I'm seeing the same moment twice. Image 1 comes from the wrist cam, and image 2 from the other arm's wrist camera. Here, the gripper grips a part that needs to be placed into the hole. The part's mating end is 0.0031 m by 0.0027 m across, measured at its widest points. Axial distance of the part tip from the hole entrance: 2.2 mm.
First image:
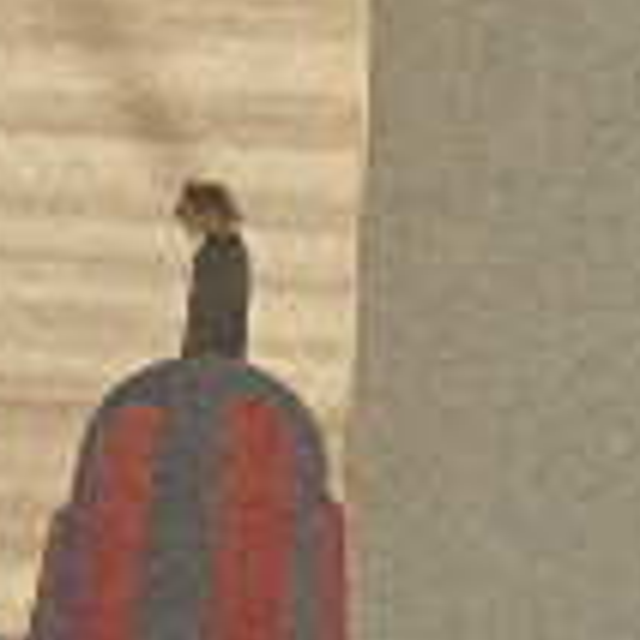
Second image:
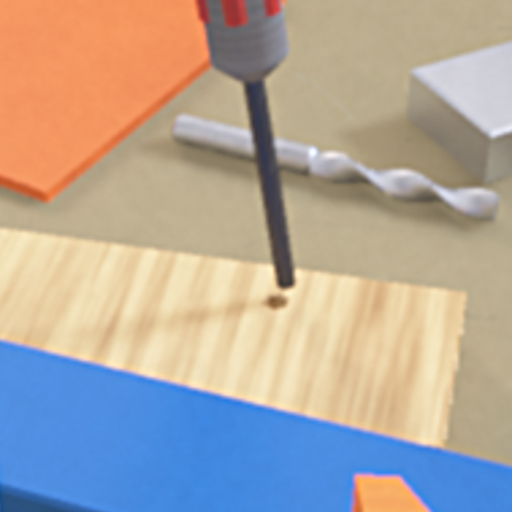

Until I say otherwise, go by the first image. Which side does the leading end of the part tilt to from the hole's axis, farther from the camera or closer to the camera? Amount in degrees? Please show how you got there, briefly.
If it were straight, the part would be seen about 25° from end-on
It's seen about 15° from end-on
Its rear end leans 25 - 15 = 10° closer to the camera, so its leading end points farther from the camera
=> 10° farther
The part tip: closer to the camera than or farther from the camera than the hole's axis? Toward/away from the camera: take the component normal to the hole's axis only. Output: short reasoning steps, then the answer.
The first image: leading end at (222, 255), hole at (204, 214)
The second image: leading end at (286, 285), hole at (275, 300)
Let g be the gap along the axis, d the offset away from the first image's camera, and s the offset to the right in the first image
s ≈ 1.4 mm
In the first image it looks 2.0 mm out along the axis: 0.42 g + 0.91 d - 0.01 s = 2.0
In the second image it looks 2.3 mm out along the axis: 0.78 g - 0.19 d + 0.6 s = 2.3
Solving: g = 2.2 mm, d = 1.2 mm
=> Farther
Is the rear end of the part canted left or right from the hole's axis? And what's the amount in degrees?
1° right
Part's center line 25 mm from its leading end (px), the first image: (210, 387)
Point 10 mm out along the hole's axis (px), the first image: (187, 292)
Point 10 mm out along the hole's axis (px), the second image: (277, 247)
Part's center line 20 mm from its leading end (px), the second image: (268, 170)
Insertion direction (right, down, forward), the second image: [0.01, 0.80, 0.61]
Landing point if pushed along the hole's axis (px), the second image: (286, 297)
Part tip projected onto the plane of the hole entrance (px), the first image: (226, 238)
